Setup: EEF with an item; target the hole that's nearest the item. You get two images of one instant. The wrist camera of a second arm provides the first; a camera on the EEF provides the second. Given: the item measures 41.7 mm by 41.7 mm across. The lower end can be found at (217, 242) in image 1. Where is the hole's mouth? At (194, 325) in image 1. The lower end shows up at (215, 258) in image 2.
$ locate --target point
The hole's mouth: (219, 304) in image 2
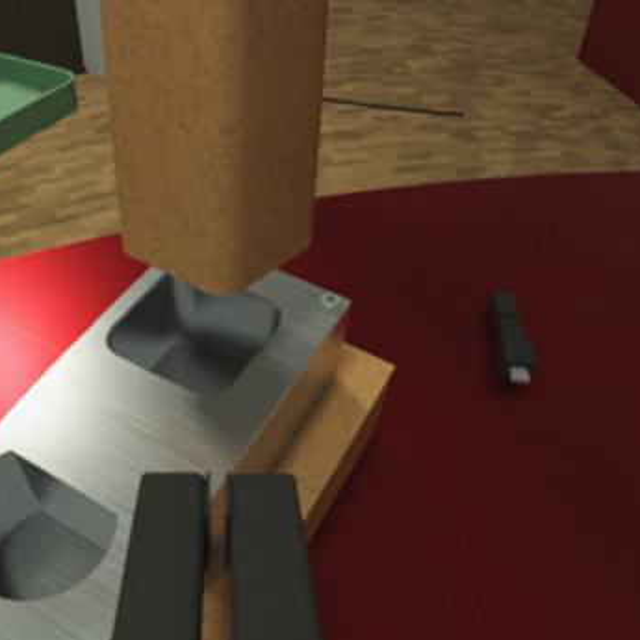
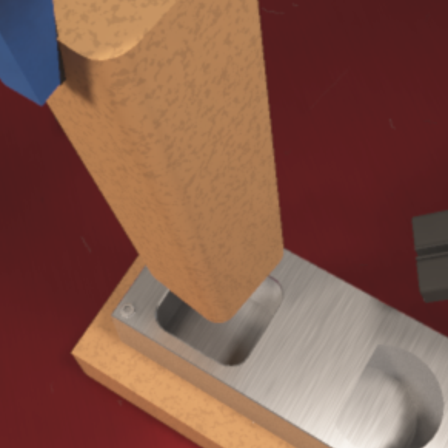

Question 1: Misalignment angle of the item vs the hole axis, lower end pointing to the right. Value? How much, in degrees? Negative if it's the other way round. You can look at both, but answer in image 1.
0

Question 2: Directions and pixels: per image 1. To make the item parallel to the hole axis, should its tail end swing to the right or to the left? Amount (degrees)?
0°

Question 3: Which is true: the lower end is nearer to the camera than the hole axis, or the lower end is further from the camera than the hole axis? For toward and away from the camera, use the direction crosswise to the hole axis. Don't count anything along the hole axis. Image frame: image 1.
further

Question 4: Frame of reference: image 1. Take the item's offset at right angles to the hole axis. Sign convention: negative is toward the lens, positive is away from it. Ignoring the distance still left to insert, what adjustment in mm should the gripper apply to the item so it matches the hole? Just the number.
-1.9

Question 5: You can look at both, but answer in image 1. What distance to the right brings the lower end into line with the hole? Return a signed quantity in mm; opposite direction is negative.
-7.6

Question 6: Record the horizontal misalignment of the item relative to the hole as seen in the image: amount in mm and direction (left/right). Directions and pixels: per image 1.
7.6 mm right

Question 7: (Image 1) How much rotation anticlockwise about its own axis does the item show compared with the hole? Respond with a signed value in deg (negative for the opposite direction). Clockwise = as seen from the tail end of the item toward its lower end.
-9

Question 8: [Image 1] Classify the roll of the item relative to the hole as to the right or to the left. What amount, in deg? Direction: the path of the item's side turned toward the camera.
left, 9°

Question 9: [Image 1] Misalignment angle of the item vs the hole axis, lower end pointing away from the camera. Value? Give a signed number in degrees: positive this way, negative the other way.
-9

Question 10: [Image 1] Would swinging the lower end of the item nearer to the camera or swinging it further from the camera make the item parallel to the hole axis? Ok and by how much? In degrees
further, 9°
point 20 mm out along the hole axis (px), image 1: (192, 278)
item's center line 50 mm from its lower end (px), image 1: (215, 70)
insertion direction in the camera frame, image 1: [0.01, 0.54, 0.84]
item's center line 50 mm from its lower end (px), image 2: (194, 198)
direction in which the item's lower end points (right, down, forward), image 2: [0.19, 0.31, 0.93]
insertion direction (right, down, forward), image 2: [0.03, 0.32, 0.95]
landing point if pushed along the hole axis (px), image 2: (214, 287)
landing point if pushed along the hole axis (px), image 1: (218, 320)

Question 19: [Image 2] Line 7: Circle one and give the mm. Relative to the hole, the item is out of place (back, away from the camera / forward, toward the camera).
Back, away from the camera, 7.4 mm

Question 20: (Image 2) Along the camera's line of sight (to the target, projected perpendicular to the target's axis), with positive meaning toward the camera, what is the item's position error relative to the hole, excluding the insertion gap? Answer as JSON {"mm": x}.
{"mm": -7.4}

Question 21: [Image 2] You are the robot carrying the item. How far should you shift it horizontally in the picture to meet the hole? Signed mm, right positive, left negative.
+2.7 mm

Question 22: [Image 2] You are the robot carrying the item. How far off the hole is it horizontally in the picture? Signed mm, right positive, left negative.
-2.7 mm
